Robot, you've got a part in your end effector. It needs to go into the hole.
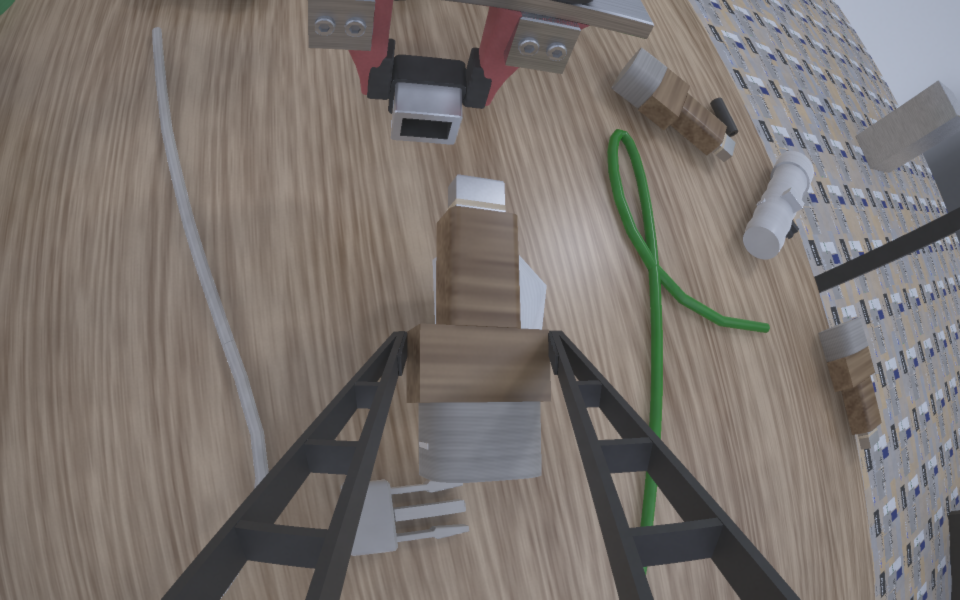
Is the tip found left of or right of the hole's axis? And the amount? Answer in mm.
14.6 mm right
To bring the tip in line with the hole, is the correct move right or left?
Left
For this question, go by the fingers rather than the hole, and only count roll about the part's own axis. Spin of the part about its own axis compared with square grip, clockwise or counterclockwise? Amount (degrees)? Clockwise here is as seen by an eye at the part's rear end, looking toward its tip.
21 deg clockwise
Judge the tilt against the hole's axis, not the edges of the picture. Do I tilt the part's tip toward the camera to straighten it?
No.
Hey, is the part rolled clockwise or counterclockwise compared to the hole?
Clockwise
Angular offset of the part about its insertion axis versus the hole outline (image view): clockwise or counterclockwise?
clockwise
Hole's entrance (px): (425, 128)
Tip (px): (476, 182)
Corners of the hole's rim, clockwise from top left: (402, 117), (452, 122), (447, 139), (399, 135)
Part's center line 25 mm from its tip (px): (476, 267)
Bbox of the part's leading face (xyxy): [449, 174, 502, 191]
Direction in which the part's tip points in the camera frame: [-0.01, -0.98, 0.21]
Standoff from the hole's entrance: 21.1 mm
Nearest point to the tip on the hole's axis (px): (424, 185)
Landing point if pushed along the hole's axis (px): (473, 126)
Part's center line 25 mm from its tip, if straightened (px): (479, 261)
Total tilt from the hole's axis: 9 deg
